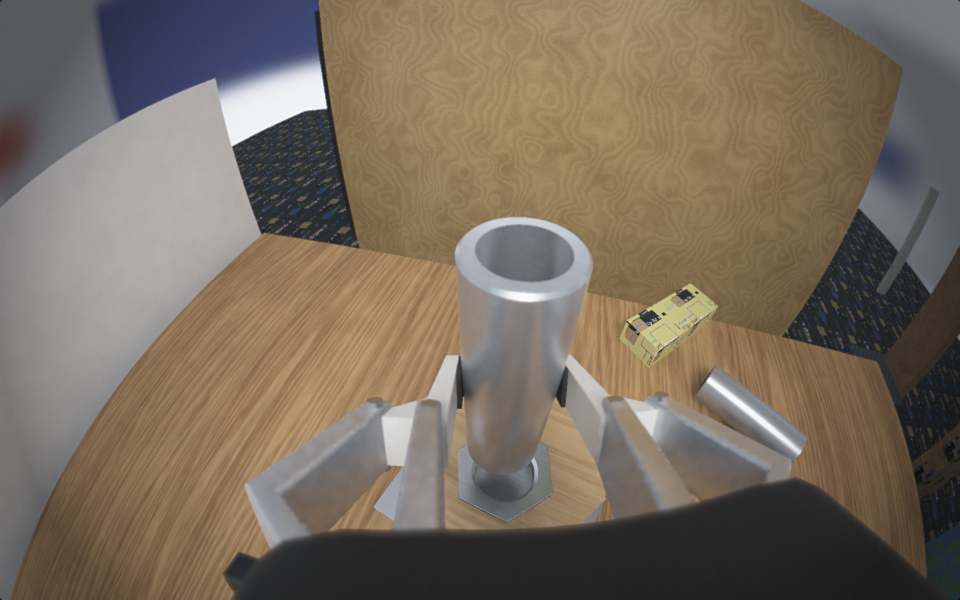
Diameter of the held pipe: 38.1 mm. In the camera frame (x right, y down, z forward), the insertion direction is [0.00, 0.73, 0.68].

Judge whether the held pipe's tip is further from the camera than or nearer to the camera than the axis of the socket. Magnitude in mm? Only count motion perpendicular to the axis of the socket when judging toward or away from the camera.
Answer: further, 3.0 mm

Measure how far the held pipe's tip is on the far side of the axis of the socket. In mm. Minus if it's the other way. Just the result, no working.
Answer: +3.0

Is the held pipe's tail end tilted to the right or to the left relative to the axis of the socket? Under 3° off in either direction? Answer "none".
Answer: none
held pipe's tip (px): [502, 442]
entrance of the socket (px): [504, 471]
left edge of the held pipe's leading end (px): [467, 436]
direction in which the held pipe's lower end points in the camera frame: [0.00, 0.73, 0.68]
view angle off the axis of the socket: 19.3°
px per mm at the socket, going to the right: 1.6
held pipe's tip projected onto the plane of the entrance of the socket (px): [498, 466]
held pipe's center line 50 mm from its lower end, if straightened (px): [508, 395]
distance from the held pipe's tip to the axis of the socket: 5.2 mm
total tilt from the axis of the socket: 0.0°
